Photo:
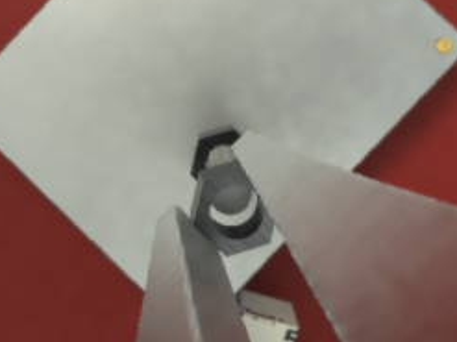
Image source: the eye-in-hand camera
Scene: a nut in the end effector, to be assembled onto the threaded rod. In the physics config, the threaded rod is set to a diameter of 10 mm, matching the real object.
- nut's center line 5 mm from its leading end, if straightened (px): [232, 206]

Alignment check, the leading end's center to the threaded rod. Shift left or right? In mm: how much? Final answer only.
left, 0.2 mm

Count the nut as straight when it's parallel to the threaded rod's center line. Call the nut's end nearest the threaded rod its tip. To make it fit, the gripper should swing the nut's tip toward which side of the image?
Right

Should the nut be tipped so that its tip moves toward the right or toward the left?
Its tip should move toward the right.

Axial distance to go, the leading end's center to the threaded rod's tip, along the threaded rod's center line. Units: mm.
Can't tell exactly when looking along the axis: about 0 to 7 mm. A side view would settle it.
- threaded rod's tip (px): [229, 193]
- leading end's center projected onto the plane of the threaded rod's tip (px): [230, 196]
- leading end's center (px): [231, 200]
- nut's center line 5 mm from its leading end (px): [234, 207]
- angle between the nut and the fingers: 0°
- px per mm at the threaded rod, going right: 4.7

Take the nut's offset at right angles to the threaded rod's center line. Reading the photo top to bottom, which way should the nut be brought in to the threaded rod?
Toward the top

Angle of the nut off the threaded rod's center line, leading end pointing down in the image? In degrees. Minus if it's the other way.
-2
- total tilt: 6°
